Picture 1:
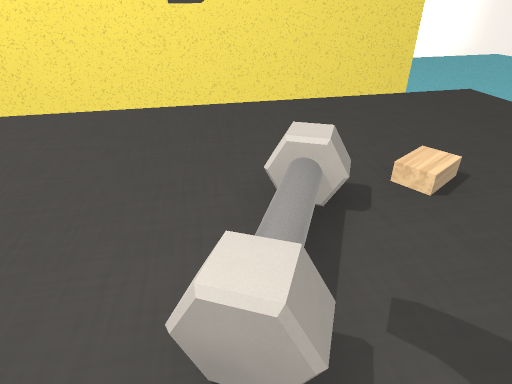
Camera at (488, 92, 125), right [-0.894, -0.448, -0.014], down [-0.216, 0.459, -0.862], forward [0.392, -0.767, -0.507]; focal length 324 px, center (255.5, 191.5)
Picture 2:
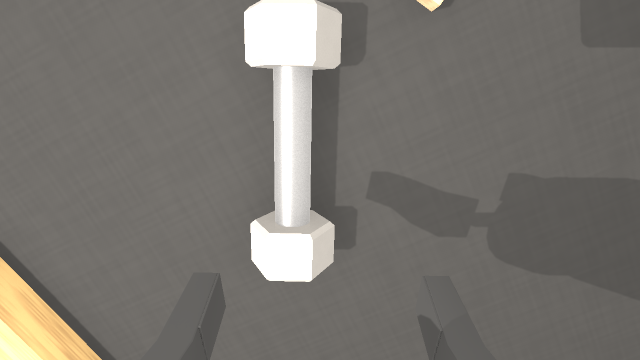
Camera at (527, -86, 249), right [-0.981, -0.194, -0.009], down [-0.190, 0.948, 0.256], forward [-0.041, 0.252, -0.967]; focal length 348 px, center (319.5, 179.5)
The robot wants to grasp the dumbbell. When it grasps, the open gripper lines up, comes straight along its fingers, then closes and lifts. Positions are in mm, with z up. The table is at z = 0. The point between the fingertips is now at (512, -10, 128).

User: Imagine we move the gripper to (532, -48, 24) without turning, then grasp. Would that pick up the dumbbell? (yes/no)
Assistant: yes

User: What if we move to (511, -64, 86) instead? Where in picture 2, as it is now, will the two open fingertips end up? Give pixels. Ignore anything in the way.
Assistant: (265, 142) and (428, 144)

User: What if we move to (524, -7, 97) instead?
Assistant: (215, 255) and (375, 257)

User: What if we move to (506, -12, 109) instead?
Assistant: (249, 264) and (422, 266)

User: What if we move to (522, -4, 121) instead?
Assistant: (203, 289) and (389, 292)

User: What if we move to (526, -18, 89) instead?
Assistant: (220, 227) and (376, 229)

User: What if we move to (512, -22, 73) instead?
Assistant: (254, 213) and (397, 215)

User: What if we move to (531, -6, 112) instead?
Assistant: (188, 271) and (364, 274)

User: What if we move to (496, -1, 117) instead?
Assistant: (263, 300) and (441, 303)
